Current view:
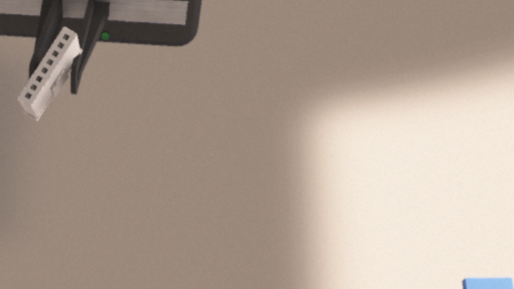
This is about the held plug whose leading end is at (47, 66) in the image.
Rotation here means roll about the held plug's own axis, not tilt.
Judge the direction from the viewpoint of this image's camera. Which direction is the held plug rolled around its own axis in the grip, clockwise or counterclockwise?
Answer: Clockwise
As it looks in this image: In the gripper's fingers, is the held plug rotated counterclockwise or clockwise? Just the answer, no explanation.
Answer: Clockwise
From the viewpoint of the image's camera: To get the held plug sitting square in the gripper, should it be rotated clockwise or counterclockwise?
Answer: Counterclockwise
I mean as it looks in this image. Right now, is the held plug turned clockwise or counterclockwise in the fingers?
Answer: Clockwise
